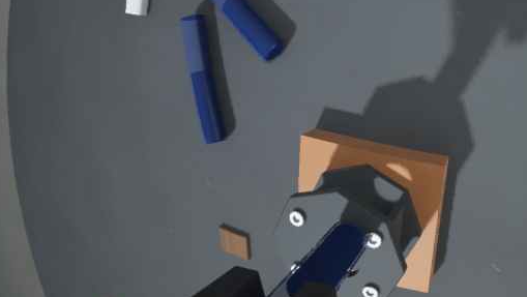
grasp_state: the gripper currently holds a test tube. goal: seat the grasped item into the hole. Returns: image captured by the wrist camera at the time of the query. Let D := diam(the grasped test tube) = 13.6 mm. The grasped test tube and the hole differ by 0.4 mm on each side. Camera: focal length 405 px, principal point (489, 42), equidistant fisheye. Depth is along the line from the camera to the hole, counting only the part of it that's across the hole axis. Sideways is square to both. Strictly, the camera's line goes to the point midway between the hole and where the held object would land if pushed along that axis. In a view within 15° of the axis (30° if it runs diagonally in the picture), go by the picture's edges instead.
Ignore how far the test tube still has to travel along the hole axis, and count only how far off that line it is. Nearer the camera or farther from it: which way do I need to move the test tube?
Farther from it.
